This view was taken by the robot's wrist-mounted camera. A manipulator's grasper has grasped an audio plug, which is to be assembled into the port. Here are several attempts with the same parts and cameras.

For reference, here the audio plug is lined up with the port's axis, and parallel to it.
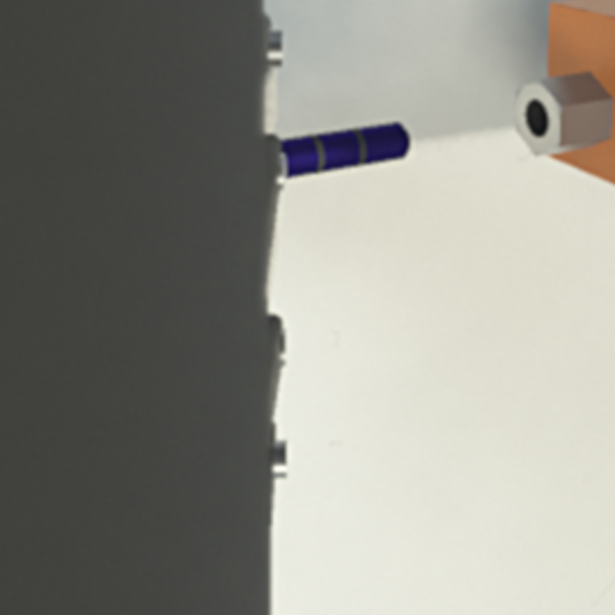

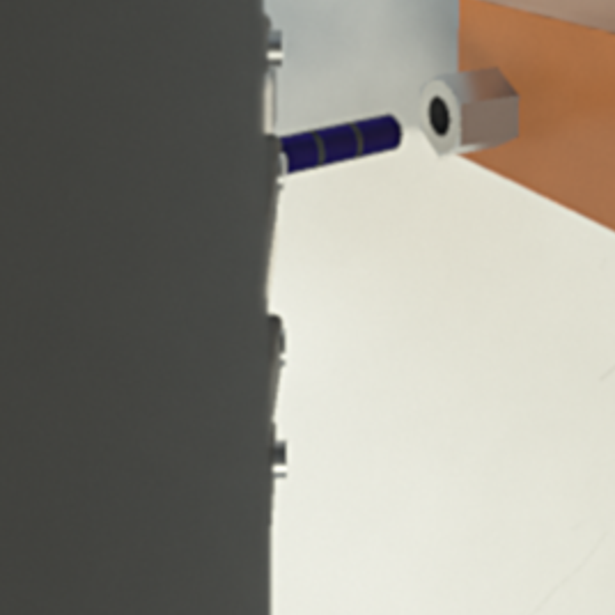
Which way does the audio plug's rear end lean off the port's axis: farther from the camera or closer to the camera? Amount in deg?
6° closer
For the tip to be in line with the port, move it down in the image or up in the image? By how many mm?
1.4 mm up
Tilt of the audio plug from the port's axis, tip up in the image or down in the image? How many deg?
3° up
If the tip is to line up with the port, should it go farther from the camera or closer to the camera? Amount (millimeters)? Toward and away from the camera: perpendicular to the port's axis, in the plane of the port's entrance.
3.0 mm closer
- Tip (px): (395, 131)
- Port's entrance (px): (439, 116)

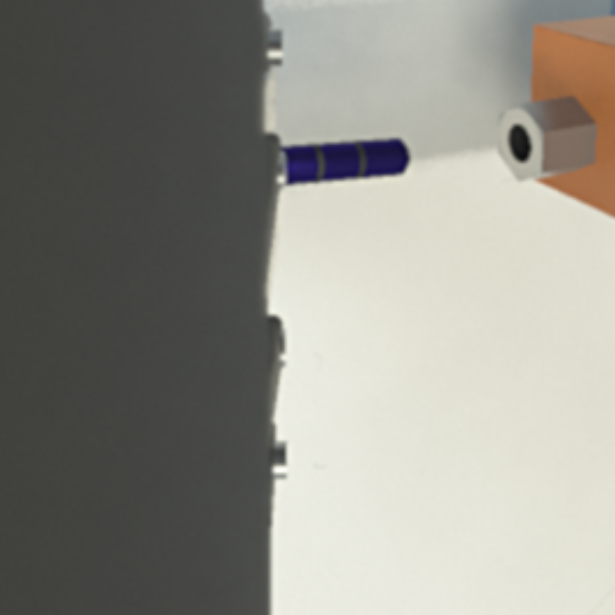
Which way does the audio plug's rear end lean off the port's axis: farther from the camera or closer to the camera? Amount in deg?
1° closer
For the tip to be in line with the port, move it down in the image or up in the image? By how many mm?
1.2 mm down
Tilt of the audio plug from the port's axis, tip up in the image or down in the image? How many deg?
4° down
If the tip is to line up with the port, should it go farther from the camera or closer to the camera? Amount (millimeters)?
0.4 mm farther
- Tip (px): (403, 156)
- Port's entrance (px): (519, 143)

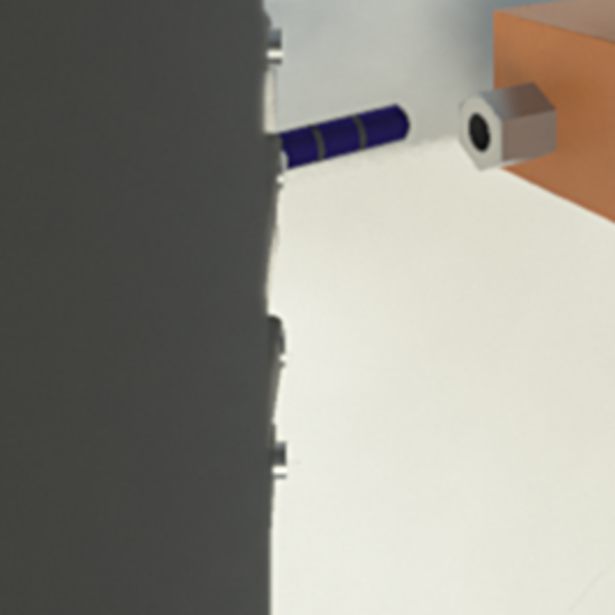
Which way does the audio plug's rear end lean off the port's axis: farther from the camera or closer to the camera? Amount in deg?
1° farther
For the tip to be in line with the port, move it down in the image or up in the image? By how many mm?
4.4 mm down
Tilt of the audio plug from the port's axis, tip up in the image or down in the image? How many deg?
3° up
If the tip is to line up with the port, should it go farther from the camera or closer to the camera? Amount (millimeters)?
2.6 mm farther
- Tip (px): (403, 121)
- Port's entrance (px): (479, 132)

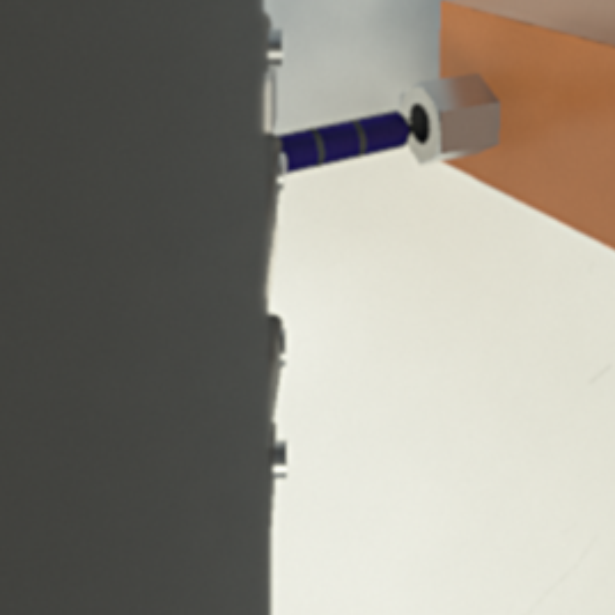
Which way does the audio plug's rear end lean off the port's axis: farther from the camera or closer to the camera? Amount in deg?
1° farther
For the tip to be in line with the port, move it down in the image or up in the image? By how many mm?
0.3 mm up
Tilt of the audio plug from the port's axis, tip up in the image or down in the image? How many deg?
3° up
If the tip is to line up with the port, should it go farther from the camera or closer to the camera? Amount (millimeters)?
1.2 mm farther
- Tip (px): (403, 127)
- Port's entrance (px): (419, 123)

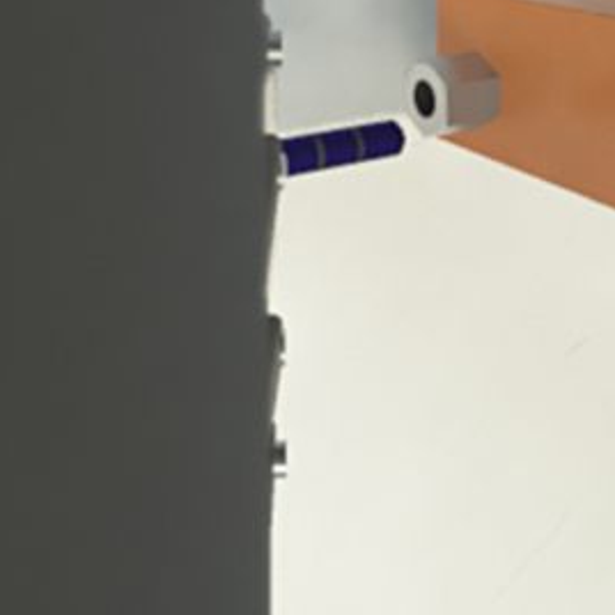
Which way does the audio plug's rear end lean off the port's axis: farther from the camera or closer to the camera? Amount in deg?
0°
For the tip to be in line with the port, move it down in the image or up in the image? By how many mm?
5.7 mm up
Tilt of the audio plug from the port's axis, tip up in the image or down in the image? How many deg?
0°
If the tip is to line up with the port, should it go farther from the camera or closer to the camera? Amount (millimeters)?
3.3 mm farther
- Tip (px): (398, 136)
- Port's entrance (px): (424, 98)

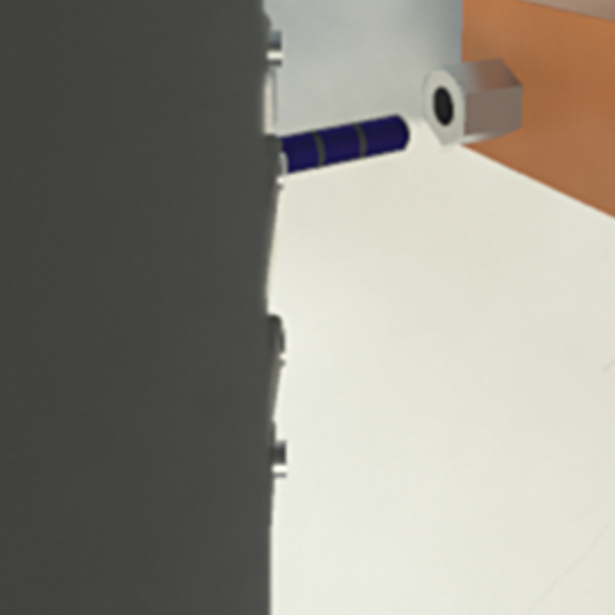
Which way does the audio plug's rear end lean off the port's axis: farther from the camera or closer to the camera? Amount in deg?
1° farther
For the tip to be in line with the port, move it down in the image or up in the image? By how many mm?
3.2 mm up
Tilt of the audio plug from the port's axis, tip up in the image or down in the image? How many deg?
2° up
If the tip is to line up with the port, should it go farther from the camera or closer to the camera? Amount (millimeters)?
0.9 mm farther
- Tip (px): (404, 131)
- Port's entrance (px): (443, 106)

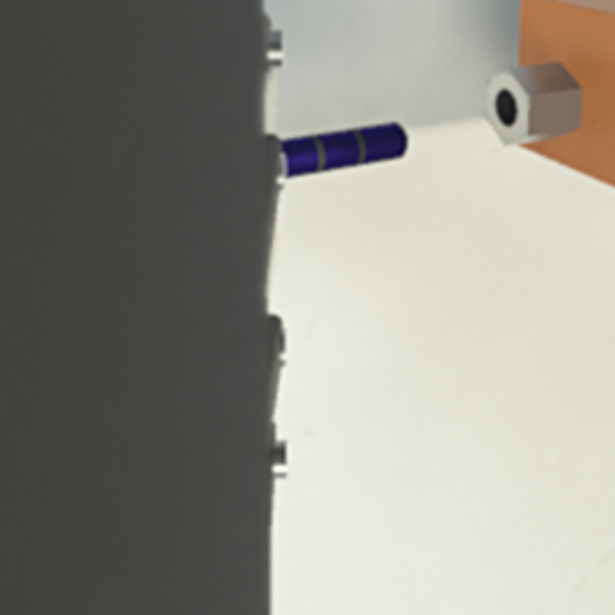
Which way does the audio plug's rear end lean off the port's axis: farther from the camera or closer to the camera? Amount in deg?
2° closer
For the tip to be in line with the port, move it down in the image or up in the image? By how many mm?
2.6 mm up
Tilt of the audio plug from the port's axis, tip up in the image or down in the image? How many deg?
0°
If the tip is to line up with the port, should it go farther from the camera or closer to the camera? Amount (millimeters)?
1.9 mm farther
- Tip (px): (401, 139)
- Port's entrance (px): (506, 107)
